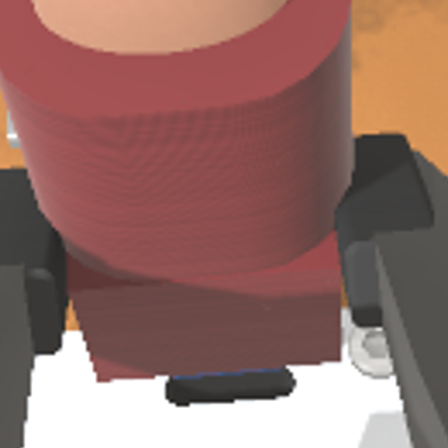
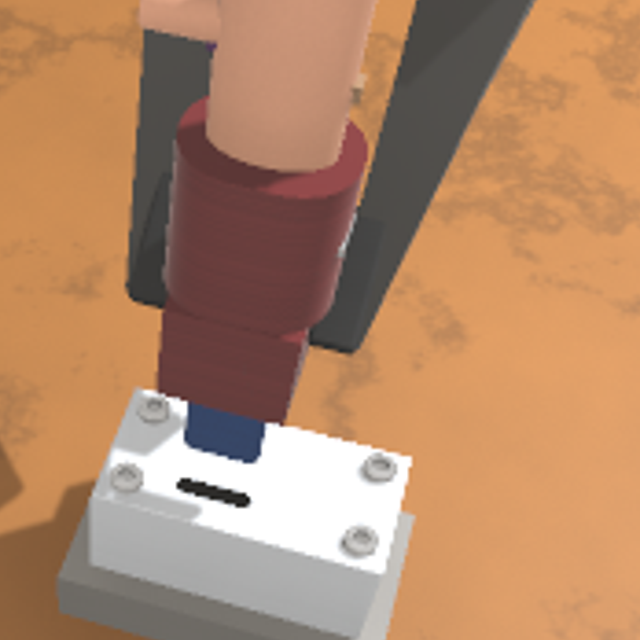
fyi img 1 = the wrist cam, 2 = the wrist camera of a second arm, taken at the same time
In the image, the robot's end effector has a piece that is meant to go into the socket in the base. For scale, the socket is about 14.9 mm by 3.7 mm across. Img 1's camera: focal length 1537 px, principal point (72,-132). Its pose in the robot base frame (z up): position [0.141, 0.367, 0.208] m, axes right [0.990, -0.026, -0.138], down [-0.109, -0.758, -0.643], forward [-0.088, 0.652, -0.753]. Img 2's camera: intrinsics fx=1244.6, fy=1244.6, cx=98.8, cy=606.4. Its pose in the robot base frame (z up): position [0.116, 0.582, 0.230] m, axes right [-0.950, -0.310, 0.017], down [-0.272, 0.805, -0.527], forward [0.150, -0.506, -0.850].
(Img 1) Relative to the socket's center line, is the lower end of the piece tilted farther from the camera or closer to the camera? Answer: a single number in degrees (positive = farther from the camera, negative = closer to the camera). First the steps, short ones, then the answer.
If it were straight, the piece would be seen about 23° from end-on
It's seen about 23° from end-on
Its tail end leans 23 - 23 = 0°
Final answer: 0
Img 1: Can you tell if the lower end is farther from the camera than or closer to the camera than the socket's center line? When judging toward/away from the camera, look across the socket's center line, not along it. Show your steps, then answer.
Img 1: lower end at (225,359), socket at (229,386)
Img 2: lower end at (221,449), socket at (213,492)
Let g be the gap along the axis, d the offset away from img 1's camera, and s the offset to the right in img 1
s ≈ 0.0 mm
In img 1 it looks 2.8 mm out along the axis: 0.37 g + 0.93 d = 2.8
In img 2 it looks 8.1 mm out along the axis: 0.61 g - 0.79 d + 0.07 s = 8.1
Solving: g = 11.3 mm, d = -1.5 mm
Final answer: closer
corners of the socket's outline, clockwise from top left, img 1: (163,375), (293,365), (297,397), (165,407)
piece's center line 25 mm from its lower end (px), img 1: (207,252)
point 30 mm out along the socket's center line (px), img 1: (210,266)
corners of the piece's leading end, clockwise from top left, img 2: (188,433), (259,452), (254,465), (183,446)
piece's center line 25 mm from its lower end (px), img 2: (236,355)
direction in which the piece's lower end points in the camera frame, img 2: [-0.02, 0.53, 0.85]
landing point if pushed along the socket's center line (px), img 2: (215,486)
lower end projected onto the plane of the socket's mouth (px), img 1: (231,400)
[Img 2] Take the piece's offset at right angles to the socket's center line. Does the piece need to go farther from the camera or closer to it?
Closer to the camera, by 1.6 mm.
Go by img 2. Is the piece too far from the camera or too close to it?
Too far from the camera, by 1.6 mm.
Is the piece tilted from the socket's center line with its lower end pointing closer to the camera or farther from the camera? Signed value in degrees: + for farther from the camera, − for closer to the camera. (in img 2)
0
